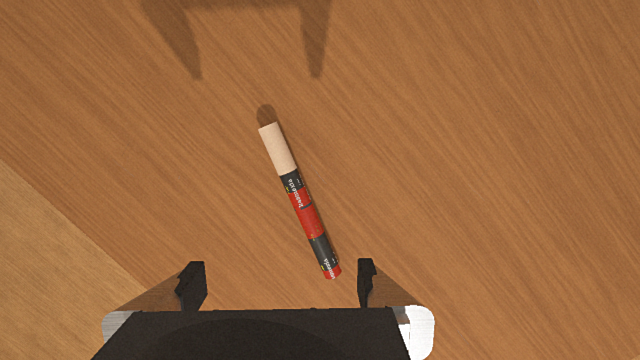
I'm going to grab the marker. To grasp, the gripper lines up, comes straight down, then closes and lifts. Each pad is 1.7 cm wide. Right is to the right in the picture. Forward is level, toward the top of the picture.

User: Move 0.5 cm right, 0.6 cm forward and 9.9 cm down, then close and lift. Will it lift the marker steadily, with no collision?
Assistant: No

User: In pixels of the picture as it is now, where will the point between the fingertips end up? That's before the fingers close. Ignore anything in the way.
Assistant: (302, 205)

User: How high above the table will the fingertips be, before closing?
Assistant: 1.5 cm
